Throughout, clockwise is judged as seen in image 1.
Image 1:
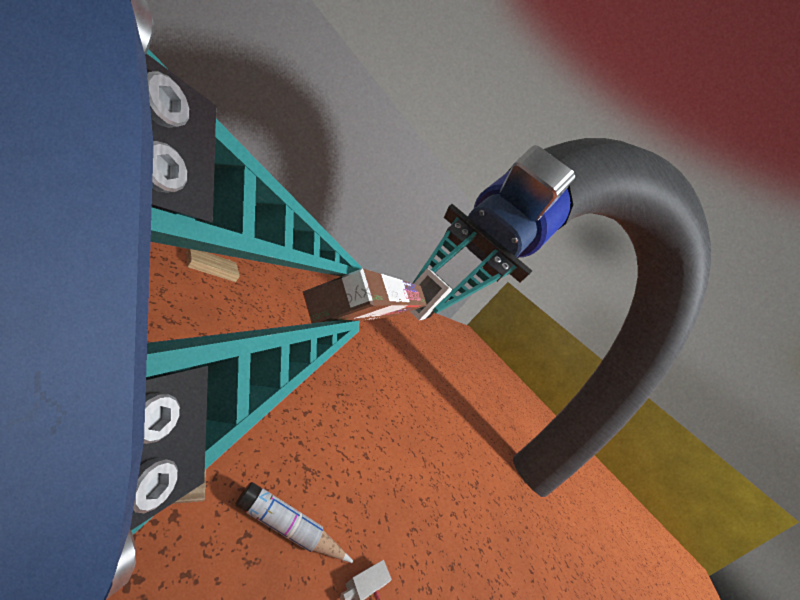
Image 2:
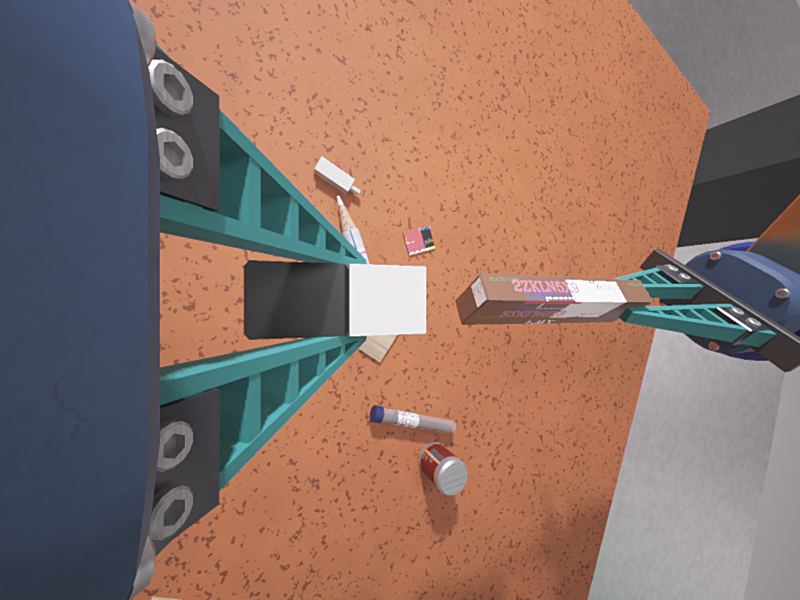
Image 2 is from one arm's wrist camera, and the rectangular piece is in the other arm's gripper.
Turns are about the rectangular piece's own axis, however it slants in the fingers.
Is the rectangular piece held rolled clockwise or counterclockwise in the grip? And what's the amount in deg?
counterclockwise, 20°

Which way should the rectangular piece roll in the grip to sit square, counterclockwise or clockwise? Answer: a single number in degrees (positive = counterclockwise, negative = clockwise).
-20
